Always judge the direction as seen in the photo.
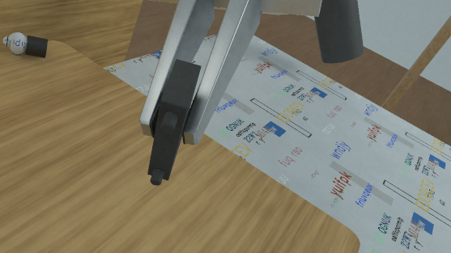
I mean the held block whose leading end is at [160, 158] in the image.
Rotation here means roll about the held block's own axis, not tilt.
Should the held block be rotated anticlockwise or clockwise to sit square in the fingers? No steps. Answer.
Anticlockwise

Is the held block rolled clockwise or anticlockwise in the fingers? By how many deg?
13.9° clockwise
